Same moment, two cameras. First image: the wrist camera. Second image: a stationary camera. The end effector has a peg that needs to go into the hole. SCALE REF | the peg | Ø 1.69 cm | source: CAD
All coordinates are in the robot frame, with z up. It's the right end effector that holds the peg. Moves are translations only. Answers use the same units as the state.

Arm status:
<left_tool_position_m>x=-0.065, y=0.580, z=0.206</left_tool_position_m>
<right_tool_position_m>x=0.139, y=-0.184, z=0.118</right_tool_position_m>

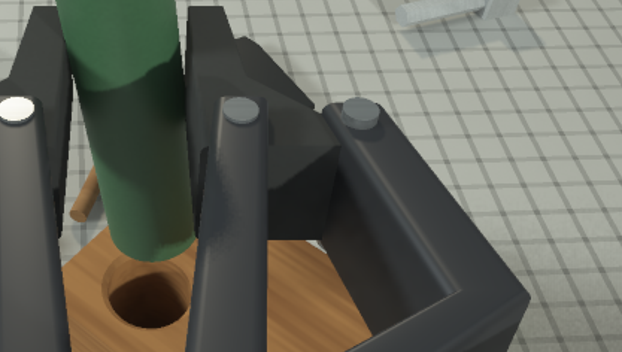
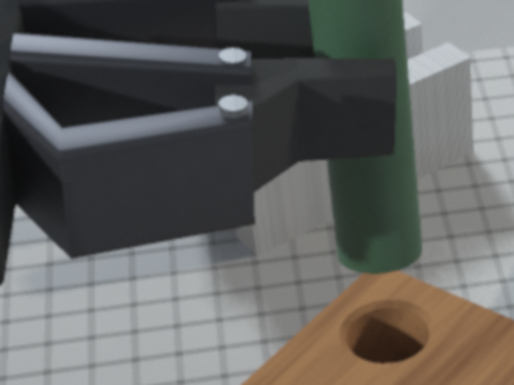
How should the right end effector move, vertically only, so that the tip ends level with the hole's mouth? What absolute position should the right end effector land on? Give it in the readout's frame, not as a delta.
x=0.139, y=-0.184, z=0.097
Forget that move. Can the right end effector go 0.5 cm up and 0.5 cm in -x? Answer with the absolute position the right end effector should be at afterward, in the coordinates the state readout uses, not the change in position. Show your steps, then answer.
Now at x=0.139, y=-0.184, z=0.118
Move by x=-0.005, y=0.000, z=0.005
x: 0.139 - 0.005 = 0.134
y: -0.184 + 0.000 = -0.184
z: 0.118 + 0.005 = 0.123
So: x=0.134, y=-0.184, z=0.123
